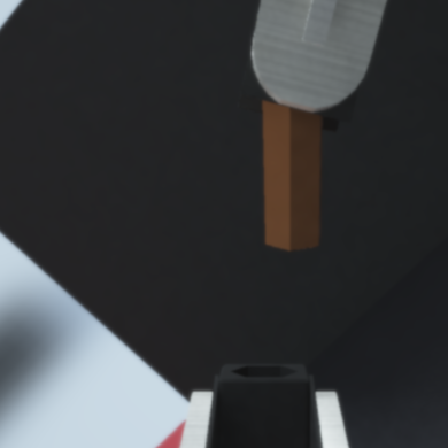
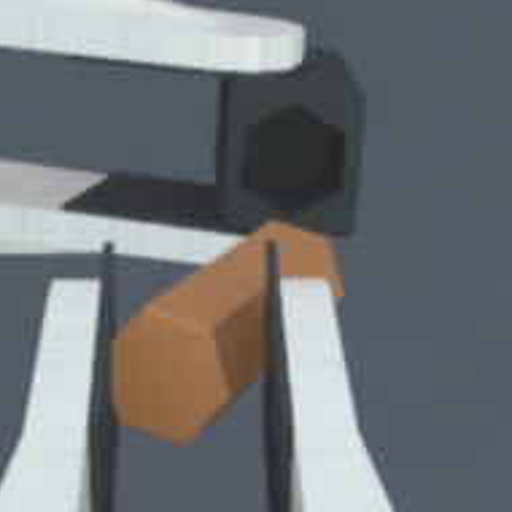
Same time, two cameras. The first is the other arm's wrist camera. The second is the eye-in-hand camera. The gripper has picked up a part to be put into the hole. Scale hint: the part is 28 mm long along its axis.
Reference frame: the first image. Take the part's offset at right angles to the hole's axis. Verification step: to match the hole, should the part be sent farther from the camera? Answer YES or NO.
YES
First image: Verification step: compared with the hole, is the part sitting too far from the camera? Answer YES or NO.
NO
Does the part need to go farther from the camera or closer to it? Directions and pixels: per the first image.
Farther from the camera, by 1.4 mm.
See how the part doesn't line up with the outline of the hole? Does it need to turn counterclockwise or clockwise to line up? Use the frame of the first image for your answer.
clockwise
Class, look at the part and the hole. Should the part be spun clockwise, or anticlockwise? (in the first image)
clockwise
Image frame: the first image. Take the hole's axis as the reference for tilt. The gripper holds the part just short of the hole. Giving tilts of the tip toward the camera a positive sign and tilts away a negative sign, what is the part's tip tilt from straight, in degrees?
-21°
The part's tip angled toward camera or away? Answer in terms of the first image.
away
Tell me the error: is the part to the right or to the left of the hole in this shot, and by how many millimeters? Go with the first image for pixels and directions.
To the right, 4.7 millimeters
